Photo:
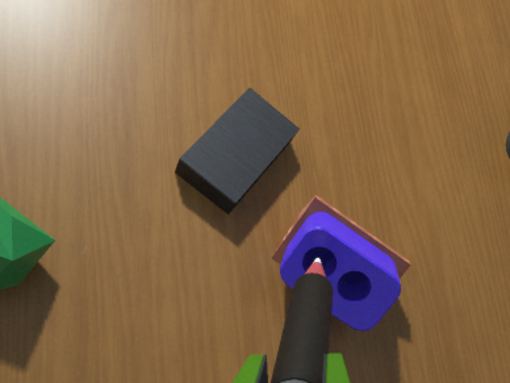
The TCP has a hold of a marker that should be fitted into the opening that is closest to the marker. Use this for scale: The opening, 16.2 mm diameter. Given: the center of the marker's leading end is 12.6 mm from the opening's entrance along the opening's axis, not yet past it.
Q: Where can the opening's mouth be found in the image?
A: (319, 263)
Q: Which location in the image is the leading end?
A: (317, 259)
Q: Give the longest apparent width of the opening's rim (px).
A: 35 px
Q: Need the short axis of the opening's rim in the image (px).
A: 33 px
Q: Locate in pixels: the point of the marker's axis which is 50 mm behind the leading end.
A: (310, 308)
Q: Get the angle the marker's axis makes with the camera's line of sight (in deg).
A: 21°
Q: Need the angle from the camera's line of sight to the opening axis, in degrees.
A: 19°
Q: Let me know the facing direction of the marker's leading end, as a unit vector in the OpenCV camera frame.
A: [0.01, -0.37, 0.93]
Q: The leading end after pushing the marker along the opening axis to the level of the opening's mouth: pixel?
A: (319, 250)
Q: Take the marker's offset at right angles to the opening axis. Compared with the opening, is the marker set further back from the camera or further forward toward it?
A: Further forward
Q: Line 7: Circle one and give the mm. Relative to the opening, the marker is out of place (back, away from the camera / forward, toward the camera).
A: Forward, toward the camera, 6.0 mm
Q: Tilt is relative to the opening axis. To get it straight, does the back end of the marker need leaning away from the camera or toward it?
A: Toward the camera
